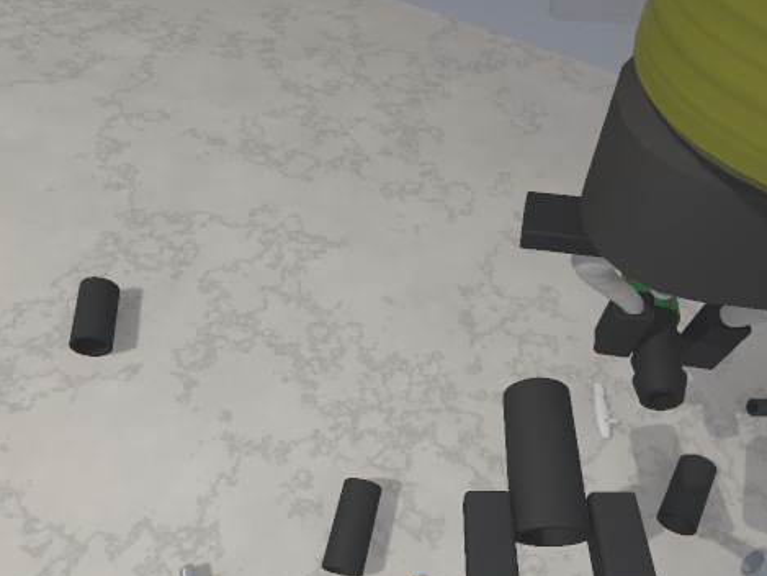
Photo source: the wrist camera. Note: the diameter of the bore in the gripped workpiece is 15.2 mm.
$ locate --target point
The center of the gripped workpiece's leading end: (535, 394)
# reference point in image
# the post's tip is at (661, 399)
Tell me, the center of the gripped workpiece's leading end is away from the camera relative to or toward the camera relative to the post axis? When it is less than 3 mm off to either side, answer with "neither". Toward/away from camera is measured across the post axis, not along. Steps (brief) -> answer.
Leading end at (535, 394), post at (661, 399)
Gap along the axis ≈ 7.1 mm
Pushed straight on, it lands at (536, 374)
Its miss has a component of 27.1 px toward the camera
Scale that way ≈ 1.99 px/mm
Offset = 27.1 / 1.99 = 13.6 mm
So: toward
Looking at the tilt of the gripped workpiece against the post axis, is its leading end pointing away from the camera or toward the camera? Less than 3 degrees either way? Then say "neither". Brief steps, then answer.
Leading end at (535, 394)
30 mm back along its center line: (546, 499)
If it were straight, that would be at (529, 496)
The difference has a component of 3.9 px away from the camera
At about 1.68 px/mm, that's 3.9 / 1.68 = 2.3 mm
Its back end leans asin(2.3 / 30) = 4° that way, so its leading end points toward the camera
So: toward
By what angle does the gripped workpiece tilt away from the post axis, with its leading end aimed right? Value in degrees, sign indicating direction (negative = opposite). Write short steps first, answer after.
Leading end at (535, 394)
30 mm back along its center line: (546, 499)
If it were straight, that would be at (529, 496)
The difference has a component of 16.4 px right
At about 4.17 px/mm, that's 16.4 / 4.17 = 3.9 mm
Its back end leans asin(3.9 / 30) = 7° that way, so its leading end points left
So: -7
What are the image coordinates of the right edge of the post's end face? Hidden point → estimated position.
(684, 399)
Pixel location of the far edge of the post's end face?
(659, 410)
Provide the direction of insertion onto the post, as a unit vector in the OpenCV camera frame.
[0.19, -0.80, 0.57]
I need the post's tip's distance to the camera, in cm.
15.3 cm
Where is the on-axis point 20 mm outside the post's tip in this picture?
(669, 463)
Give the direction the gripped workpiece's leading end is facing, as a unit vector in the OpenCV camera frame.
[0.04, -0.83, 0.55]
